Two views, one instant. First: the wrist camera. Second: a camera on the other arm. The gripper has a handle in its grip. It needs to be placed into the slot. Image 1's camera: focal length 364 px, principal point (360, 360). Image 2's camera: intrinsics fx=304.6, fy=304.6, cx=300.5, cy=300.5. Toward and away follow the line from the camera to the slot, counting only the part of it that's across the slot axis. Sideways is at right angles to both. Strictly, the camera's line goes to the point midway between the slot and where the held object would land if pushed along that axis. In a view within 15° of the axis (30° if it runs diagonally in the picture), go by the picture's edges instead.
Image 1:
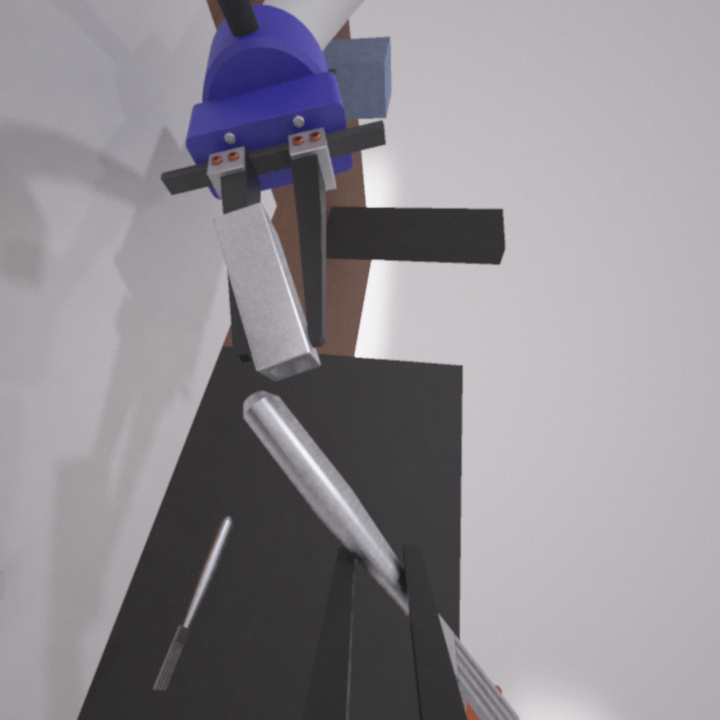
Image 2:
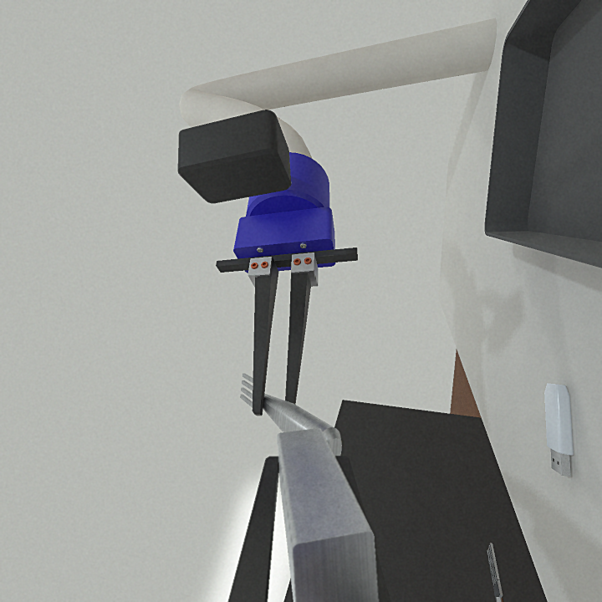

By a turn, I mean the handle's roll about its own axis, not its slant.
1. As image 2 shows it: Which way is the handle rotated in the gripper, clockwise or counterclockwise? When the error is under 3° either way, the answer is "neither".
clockwise
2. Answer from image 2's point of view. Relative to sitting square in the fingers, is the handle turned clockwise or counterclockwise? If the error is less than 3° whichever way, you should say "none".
clockwise
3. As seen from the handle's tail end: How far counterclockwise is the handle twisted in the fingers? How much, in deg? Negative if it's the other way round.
11
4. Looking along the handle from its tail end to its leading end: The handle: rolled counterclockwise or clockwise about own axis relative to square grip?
counterclockwise
